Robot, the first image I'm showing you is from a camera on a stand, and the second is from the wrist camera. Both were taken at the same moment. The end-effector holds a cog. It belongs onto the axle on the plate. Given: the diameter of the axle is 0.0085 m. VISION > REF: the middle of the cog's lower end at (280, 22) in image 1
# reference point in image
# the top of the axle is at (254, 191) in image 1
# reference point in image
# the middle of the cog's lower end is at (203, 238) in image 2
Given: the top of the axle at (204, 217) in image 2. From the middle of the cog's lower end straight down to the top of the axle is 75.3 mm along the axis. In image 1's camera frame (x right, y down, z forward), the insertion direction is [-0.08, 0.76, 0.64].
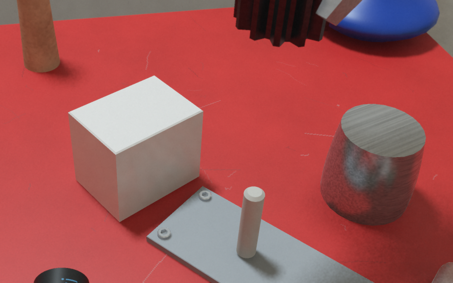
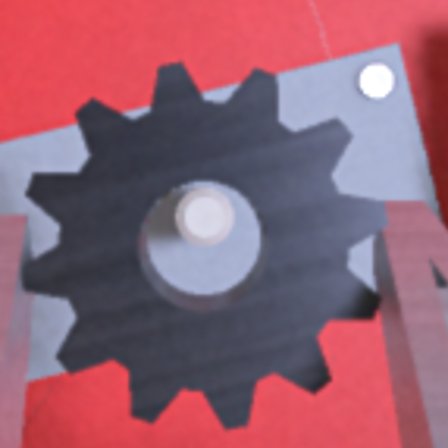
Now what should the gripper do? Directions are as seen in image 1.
It's lined up and straight, so push it straight on.

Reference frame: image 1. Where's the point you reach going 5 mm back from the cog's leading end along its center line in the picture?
(282, 8)

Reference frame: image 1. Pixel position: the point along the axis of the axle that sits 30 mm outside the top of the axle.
(263, 133)

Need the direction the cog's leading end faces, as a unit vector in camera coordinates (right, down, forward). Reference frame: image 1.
[-0.08, 0.76, 0.64]

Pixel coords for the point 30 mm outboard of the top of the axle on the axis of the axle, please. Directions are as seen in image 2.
(205, 223)

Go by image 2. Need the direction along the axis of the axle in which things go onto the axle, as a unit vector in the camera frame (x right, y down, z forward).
[0.01, -0.03, 1.00]

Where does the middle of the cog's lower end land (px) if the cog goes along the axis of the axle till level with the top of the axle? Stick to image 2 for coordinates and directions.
(202, 217)

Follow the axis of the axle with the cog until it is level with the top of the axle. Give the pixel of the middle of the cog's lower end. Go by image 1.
(255, 192)

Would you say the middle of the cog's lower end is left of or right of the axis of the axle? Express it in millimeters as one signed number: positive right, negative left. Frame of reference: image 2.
-0.3
